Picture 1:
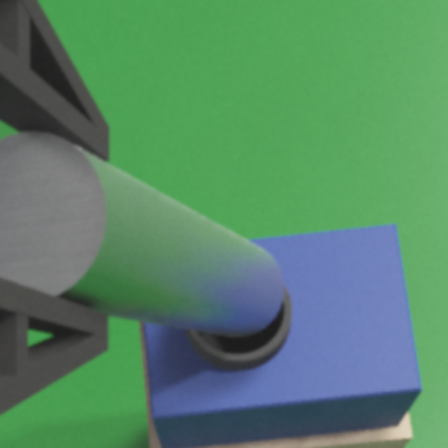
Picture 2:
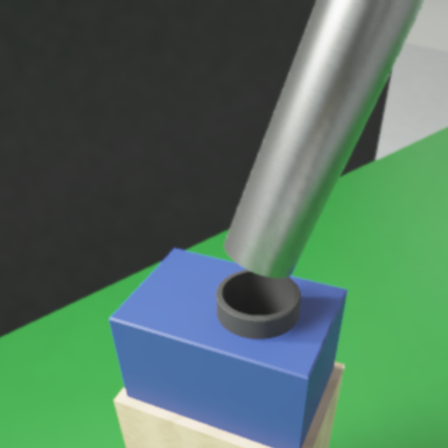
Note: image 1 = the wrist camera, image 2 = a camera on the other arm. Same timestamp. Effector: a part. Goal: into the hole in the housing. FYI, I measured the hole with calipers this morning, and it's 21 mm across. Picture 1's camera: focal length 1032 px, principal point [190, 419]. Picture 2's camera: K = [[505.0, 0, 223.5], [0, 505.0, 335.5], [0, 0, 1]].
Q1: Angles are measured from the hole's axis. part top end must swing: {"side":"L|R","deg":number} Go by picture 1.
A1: {"side":"R","deg":14}
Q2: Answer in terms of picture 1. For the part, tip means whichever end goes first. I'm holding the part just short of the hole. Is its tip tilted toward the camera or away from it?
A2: Away from the camera.
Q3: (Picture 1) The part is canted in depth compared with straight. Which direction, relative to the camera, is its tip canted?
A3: Away from the camera
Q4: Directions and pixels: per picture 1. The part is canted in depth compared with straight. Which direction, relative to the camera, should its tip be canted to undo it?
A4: Toward the camera
